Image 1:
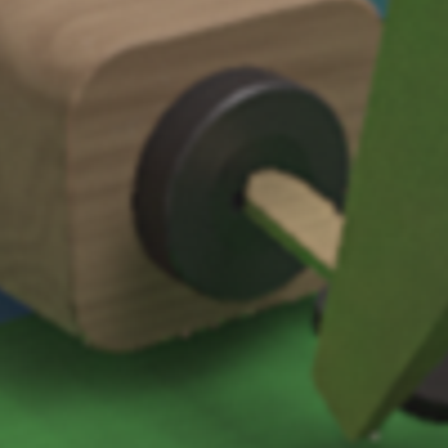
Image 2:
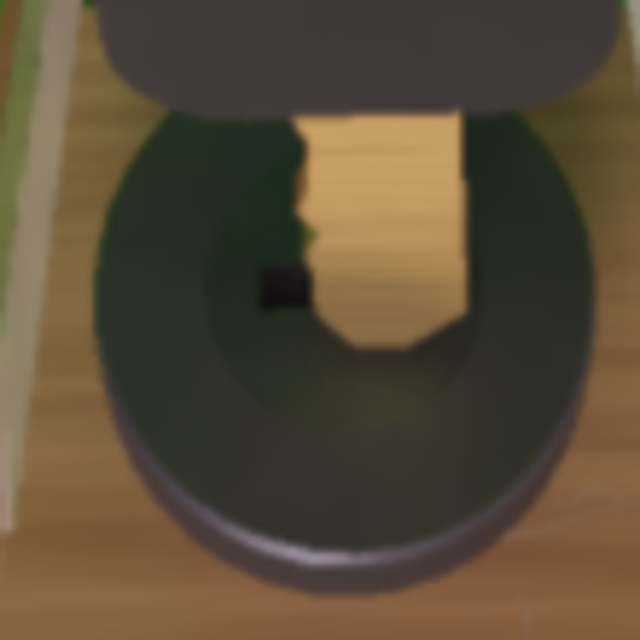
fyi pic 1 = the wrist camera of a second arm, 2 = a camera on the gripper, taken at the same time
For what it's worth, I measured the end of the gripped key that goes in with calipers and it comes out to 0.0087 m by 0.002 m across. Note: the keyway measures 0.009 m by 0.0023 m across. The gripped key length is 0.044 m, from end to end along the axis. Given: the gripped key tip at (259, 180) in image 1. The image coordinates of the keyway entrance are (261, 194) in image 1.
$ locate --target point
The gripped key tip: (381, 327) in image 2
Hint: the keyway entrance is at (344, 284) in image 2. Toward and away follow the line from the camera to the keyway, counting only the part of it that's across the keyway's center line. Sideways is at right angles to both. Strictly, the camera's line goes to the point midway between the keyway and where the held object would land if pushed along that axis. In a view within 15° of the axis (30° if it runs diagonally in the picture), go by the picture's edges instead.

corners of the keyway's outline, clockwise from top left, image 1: (229, 194), (293, 176), (293, 195), (229, 213)
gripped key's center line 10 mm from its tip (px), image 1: (314, 226)
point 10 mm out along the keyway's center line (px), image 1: (315, 222)
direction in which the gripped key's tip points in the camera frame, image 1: [-0.65, -0.47, 0.60]
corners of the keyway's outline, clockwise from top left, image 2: (258, 264), (428, 258), (431, 304), (259, 310)
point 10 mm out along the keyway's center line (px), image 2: (344, 219)
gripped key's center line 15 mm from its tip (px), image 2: (369, 156)
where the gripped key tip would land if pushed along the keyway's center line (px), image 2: (381, 339)
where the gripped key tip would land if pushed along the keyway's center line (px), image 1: (249, 175)
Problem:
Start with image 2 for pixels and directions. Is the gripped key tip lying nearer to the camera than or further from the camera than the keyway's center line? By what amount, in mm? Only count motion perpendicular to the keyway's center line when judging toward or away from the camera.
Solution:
2.7 mm nearer
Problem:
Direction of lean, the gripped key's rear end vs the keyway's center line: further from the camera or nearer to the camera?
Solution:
further
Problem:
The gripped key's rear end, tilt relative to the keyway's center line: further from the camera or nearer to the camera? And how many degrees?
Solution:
13° further
